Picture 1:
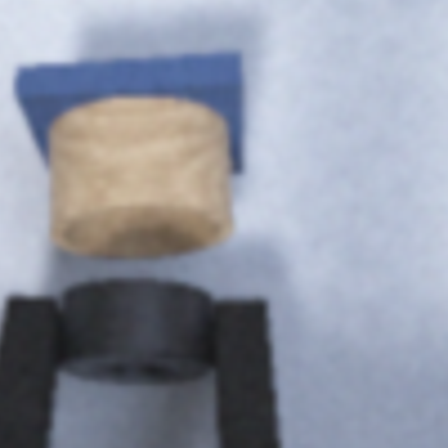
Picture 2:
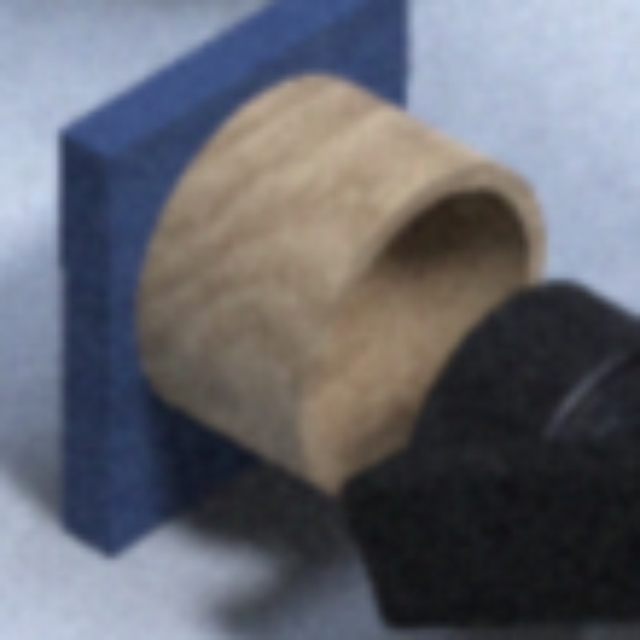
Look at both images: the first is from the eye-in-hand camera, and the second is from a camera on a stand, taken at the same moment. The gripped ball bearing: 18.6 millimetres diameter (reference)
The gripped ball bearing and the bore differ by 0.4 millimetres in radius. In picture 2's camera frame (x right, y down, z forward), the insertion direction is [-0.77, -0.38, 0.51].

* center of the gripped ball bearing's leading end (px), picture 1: [136, 299]
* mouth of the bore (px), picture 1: [142, 234]
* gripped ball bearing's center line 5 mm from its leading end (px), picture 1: [136, 338]
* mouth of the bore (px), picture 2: [425, 333]
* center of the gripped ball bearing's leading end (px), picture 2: [510, 419]
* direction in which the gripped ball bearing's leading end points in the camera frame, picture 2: [-0.74, -0.38, 0.56]
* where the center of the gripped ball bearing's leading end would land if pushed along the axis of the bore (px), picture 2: [412, 365]
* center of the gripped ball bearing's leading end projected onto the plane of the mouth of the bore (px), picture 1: [134, 239]
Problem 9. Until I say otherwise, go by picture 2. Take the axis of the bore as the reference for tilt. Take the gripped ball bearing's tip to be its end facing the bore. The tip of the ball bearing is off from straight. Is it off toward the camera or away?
away
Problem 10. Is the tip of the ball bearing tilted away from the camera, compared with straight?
Yes
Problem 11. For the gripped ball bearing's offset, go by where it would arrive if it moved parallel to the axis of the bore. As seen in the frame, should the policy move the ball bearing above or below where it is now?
Above
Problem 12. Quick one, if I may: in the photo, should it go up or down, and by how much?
Up, 2.1 mm
